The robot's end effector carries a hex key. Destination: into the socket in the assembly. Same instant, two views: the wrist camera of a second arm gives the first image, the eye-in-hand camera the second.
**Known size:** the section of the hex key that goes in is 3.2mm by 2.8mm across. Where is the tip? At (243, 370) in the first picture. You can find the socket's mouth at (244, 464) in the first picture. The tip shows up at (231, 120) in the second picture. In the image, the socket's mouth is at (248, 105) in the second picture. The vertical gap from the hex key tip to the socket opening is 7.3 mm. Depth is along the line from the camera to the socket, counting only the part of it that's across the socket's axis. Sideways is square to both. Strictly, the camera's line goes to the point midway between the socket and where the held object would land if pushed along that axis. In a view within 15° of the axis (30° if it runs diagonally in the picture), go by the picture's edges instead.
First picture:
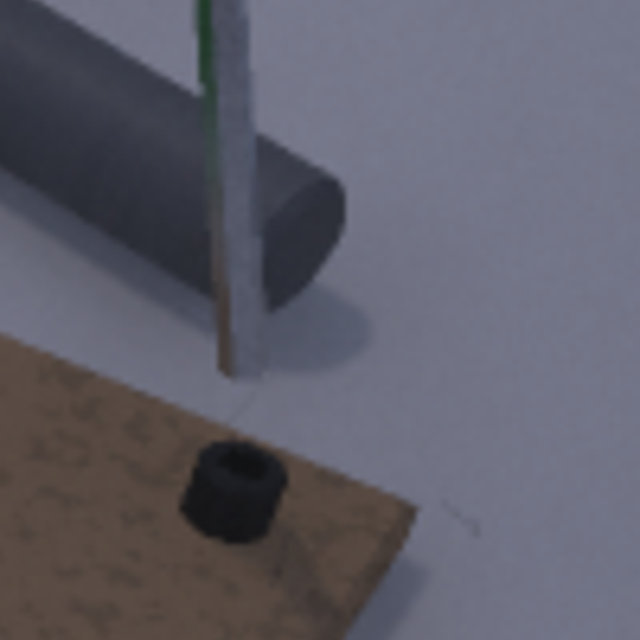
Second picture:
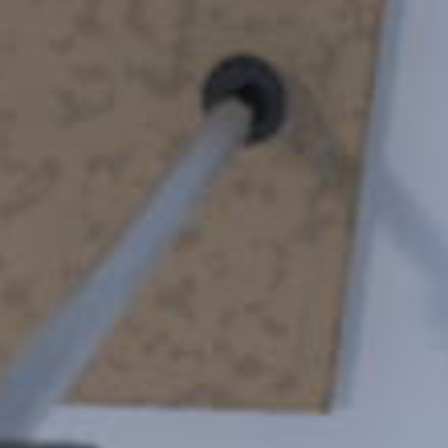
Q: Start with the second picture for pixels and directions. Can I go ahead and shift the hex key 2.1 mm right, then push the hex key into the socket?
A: Not yet. Swing the hex key's rear end 17° right and 4° toward the top of the picture, pivoting on its tip. Then make that move, and guide it straight in.
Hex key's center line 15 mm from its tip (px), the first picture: (232, 191)
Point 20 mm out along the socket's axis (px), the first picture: (327, 239)
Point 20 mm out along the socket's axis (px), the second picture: (286, 155)
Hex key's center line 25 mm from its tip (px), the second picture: (157, 217)
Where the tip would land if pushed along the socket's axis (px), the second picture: (219, 103)
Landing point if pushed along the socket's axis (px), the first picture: (214, 450)
